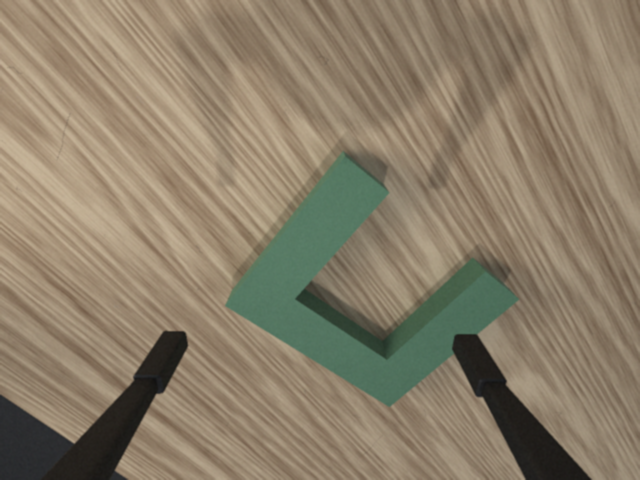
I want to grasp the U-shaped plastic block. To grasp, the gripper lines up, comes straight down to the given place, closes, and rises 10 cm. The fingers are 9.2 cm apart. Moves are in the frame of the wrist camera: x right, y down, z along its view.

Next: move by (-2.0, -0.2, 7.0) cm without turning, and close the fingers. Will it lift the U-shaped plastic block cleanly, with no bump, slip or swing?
Yes.
